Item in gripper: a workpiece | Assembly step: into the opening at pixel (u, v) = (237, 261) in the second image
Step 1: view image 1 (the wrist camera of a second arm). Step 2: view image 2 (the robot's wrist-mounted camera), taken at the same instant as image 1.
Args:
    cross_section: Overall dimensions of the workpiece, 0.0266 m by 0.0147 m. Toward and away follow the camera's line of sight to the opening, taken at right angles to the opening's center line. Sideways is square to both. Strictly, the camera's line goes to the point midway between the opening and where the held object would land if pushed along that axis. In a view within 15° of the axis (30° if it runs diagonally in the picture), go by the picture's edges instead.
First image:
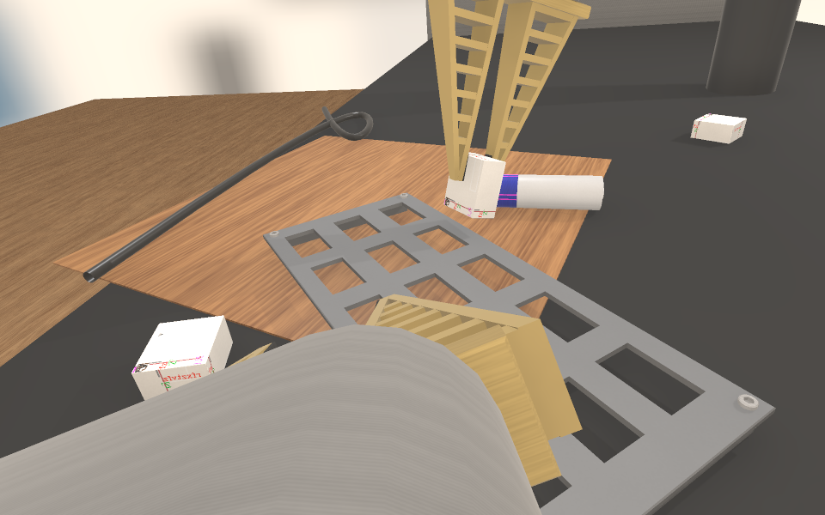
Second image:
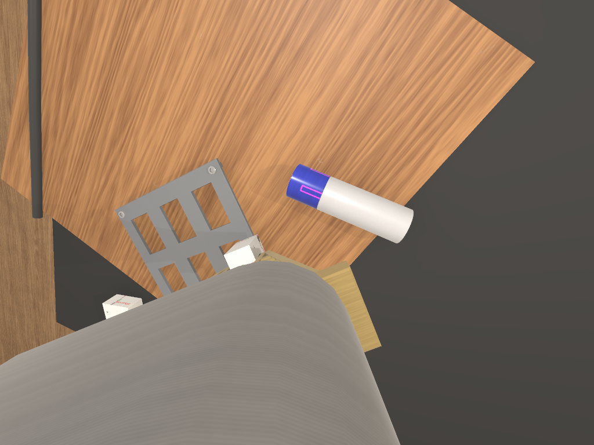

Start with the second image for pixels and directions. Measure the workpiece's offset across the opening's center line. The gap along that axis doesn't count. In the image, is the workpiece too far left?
No
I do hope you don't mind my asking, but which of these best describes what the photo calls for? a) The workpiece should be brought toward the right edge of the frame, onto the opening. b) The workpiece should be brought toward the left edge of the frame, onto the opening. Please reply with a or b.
b
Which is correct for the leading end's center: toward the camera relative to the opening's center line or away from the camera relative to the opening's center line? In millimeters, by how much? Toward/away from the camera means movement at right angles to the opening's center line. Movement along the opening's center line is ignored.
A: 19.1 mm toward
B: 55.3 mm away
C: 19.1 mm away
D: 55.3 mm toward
A
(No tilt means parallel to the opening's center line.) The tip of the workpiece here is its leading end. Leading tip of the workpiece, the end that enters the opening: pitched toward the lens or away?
Away
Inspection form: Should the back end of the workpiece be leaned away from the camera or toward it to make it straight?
The back end should be leaned 16° away from the camera.
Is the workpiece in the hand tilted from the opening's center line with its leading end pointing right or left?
left
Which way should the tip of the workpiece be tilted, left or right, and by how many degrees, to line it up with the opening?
Right, 4 degrees
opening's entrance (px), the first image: (440, 238)
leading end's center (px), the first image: (468, 211)
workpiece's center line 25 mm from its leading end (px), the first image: (477, 165)
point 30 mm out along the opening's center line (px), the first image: (437, 186)
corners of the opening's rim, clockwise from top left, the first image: (412, 233), (438, 224), (469, 244), (442, 254)
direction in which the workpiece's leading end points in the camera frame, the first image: [-0.15, 0.93, 0.32]
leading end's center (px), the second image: (255, 257)
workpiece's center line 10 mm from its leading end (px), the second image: (252, 261)
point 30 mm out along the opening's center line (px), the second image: (215, 283)
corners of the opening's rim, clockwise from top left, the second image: (218, 246), (238, 239), (256, 276), (236, 282)
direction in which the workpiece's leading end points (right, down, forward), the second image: [0.00, -0.15, 0.99]
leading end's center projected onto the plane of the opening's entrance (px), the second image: (260, 251)
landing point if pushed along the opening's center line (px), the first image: (468, 227)
